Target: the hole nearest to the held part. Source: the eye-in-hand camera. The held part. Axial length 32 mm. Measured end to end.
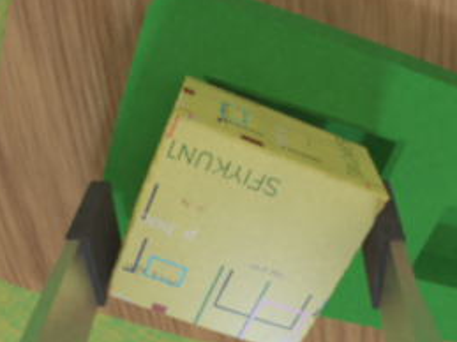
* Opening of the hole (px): (272, 198)
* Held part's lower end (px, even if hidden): (240, 192)
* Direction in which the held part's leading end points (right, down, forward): [-0.05, -0.35, 0.94]
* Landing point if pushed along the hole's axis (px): (240, 189)

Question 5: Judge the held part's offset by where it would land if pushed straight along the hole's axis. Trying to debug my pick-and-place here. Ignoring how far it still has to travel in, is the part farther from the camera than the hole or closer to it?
Closer

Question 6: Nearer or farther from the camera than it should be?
nearer

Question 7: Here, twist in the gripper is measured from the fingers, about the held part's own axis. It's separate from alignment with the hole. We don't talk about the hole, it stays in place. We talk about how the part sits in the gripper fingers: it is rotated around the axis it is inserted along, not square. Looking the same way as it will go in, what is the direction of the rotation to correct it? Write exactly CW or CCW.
CCW

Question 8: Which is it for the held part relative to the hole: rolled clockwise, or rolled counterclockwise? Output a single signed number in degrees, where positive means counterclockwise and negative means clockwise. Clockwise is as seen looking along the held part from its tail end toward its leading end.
-5
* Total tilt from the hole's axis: 4 deg
